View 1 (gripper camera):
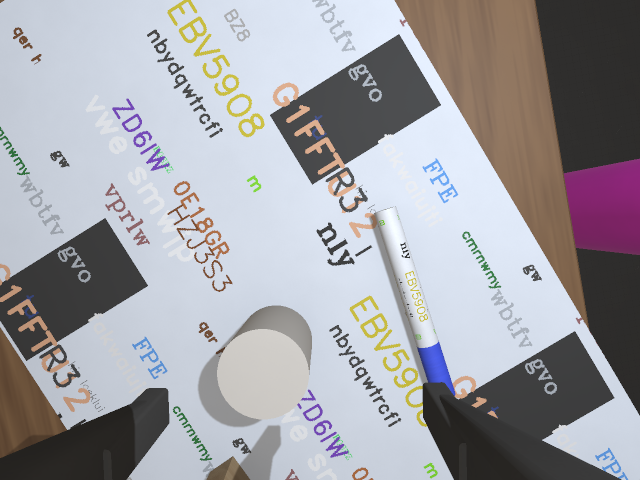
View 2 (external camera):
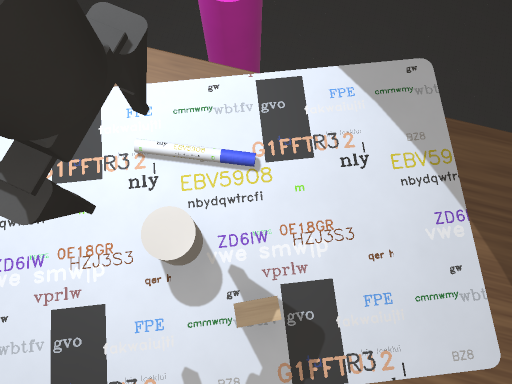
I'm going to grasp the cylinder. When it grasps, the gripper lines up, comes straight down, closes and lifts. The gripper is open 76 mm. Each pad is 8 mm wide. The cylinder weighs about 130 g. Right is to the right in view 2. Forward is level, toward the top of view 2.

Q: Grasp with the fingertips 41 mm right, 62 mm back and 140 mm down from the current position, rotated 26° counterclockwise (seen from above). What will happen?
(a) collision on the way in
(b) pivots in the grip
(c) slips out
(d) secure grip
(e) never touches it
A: a
